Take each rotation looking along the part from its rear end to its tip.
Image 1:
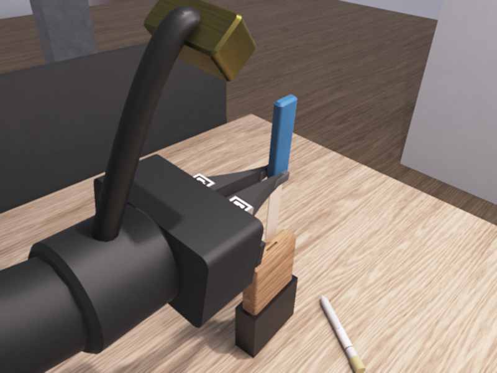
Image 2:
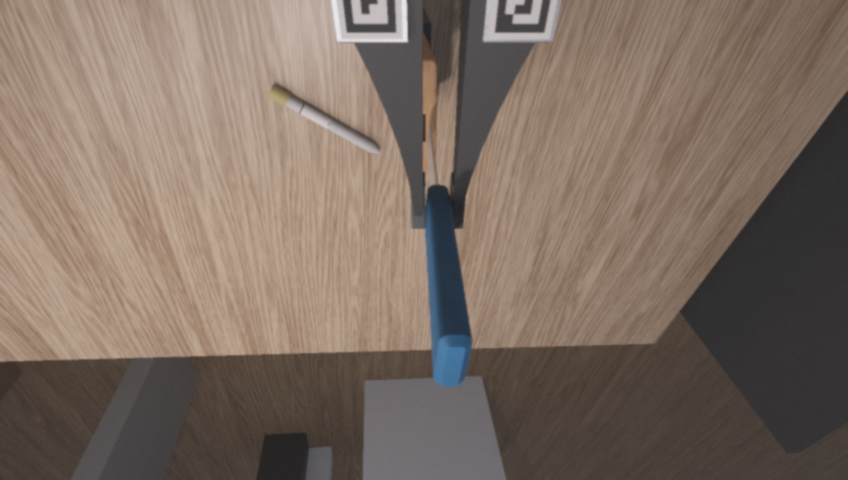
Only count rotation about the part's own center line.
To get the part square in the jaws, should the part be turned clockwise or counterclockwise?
counterclockwise
